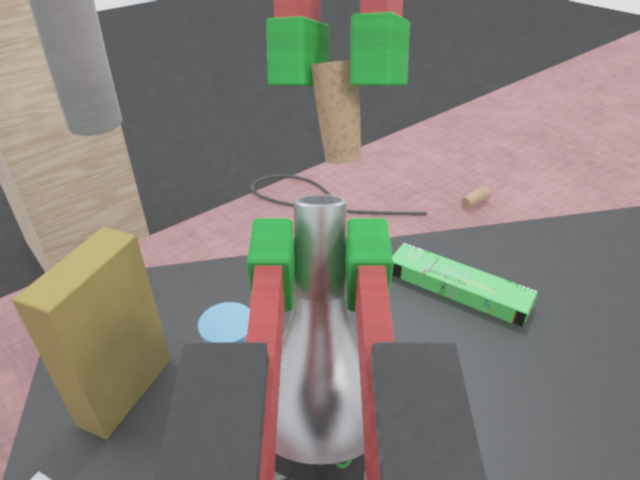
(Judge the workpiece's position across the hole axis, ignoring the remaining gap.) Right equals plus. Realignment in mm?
-6 mm

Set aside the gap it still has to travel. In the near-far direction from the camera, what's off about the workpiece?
It's too far from the camera.

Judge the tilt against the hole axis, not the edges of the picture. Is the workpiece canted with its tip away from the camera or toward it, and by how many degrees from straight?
Tip away from the camera, 2°

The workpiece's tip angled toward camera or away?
away

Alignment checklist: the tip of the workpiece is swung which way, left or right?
right
